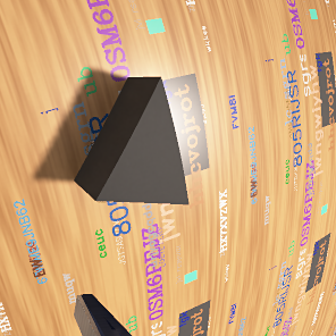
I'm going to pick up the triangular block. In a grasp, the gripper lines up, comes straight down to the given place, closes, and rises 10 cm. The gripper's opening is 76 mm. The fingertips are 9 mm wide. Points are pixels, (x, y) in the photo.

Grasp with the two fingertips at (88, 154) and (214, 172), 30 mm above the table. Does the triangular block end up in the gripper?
Yes
